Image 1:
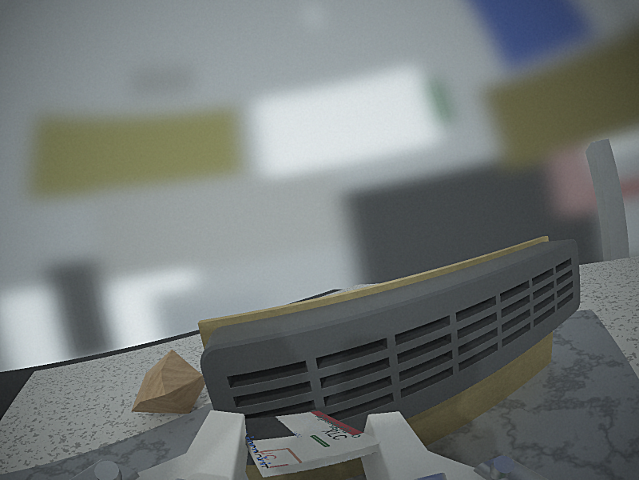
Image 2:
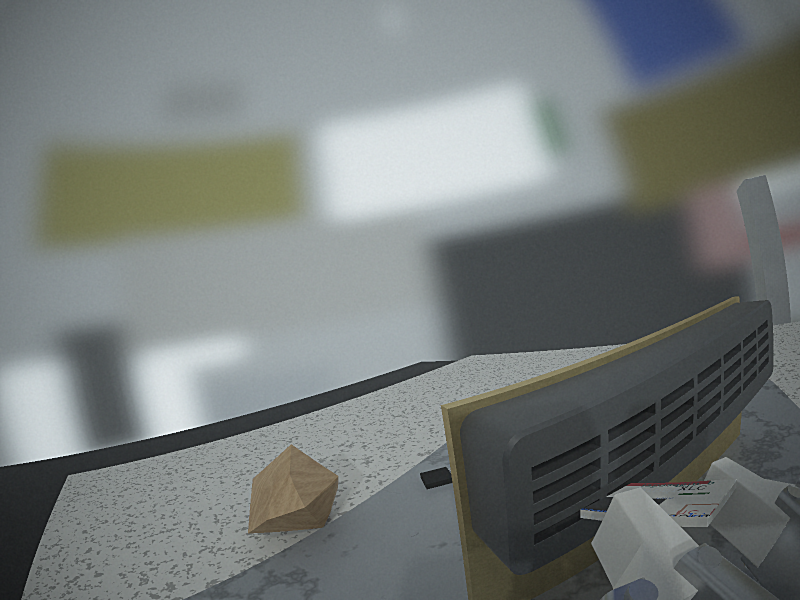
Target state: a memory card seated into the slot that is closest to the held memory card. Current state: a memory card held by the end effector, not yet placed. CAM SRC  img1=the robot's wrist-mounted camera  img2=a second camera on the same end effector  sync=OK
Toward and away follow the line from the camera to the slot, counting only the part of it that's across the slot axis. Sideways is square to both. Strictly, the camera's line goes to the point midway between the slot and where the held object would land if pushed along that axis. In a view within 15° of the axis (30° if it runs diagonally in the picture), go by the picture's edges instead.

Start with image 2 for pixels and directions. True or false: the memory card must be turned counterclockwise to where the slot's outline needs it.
True

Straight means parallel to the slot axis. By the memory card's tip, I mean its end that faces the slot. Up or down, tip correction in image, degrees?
Up 18°

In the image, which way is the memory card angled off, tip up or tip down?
Tip down
